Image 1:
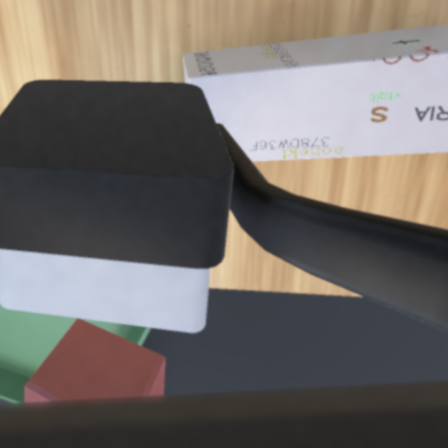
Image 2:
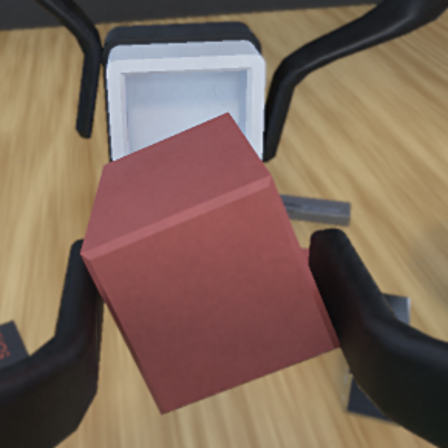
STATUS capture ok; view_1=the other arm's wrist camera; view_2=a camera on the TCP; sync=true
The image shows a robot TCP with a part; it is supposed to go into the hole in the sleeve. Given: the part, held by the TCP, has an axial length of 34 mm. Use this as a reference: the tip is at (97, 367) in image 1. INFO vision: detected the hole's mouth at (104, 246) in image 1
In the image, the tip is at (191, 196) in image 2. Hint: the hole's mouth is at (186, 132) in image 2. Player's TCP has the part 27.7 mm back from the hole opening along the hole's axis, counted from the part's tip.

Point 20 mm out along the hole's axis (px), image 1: (104, 336)
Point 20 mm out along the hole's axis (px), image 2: (195, 176)
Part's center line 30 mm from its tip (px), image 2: (210, 285)
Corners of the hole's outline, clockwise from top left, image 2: (124, 76), (247, 71), (245, 183), (130, 188)
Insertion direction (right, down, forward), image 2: [-0.02, -0.40, 0.92]
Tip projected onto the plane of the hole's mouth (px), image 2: (179, 131)
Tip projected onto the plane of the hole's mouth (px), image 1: (96, 246)
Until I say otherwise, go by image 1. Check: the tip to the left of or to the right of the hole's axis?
Left
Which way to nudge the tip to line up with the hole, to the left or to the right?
Right
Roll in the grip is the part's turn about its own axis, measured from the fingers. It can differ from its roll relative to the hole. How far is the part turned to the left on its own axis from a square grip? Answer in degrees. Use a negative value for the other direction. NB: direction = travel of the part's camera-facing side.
21
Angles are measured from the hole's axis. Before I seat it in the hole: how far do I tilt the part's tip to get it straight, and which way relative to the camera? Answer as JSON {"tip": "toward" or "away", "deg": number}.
{"tip": "toward", "deg": 9}
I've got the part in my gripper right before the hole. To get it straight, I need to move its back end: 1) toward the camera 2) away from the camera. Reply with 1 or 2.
2
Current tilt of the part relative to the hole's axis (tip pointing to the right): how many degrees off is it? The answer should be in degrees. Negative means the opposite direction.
1
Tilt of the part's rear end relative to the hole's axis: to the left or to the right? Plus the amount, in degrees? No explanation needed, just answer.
Left, 1 deg
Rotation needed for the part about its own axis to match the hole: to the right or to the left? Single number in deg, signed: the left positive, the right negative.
-21
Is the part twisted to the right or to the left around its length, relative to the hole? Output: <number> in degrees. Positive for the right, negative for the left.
-21
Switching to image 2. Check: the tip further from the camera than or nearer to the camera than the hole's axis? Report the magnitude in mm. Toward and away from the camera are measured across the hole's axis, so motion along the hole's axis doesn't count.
Nearer, 0.4 mm
